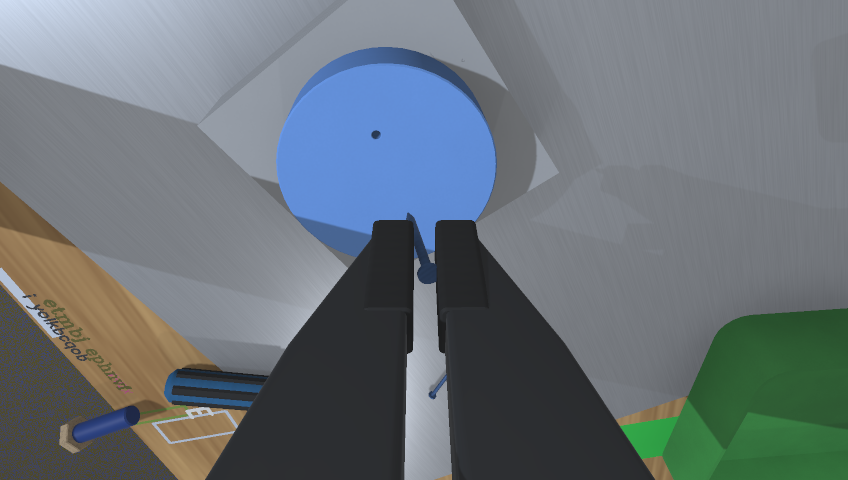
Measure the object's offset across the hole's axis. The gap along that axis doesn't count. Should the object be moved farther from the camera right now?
No
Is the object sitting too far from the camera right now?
Yes
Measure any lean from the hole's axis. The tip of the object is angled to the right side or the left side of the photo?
It is angled to the left side.
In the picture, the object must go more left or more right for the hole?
More left
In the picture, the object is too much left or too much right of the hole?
Too much right
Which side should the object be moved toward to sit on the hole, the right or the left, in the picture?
left
